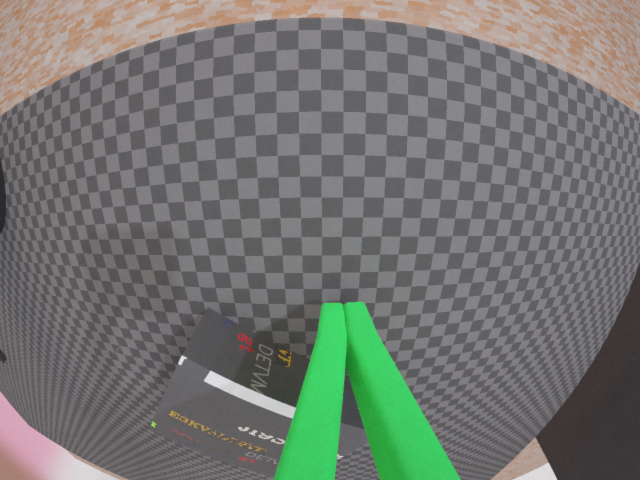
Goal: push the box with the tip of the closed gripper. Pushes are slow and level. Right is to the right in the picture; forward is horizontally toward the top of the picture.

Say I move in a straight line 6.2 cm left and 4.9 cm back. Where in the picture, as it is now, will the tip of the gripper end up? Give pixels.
(227, 384)

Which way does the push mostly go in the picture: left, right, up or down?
left

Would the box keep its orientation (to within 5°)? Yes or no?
No
